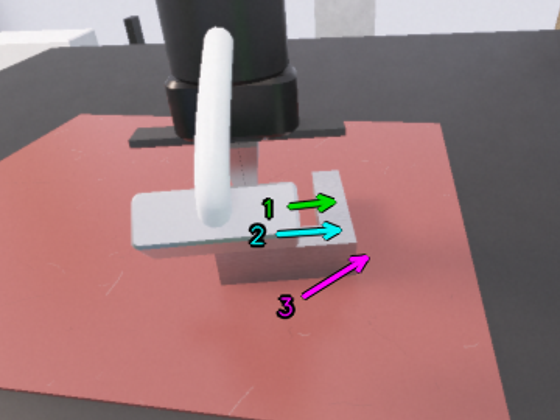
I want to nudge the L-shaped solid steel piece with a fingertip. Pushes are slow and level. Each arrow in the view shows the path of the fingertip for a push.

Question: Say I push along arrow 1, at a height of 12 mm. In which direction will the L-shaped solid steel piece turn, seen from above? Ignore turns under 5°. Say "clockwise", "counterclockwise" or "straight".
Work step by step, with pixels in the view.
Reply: The push goes from (290, 206) to (332, 201).
In the view, it goes mostly right.
The center of mass is at (308, 232).
The push's line passes above the center of mass.
Pushing right, above the center of mass, turns it clockwise.
Answer: clockwise
